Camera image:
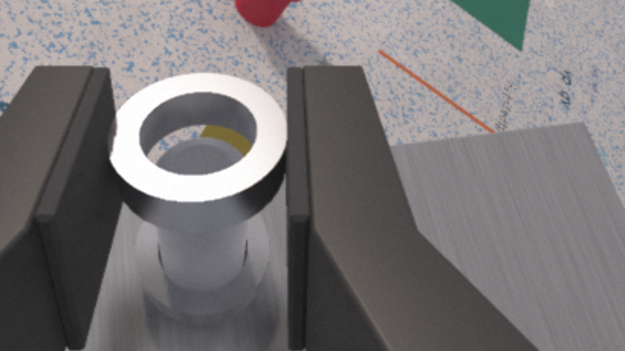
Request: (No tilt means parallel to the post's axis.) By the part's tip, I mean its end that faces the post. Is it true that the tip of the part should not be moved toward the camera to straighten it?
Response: Yes

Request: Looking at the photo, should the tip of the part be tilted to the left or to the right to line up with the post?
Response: To the left.

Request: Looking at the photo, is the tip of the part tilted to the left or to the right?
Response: To the right.
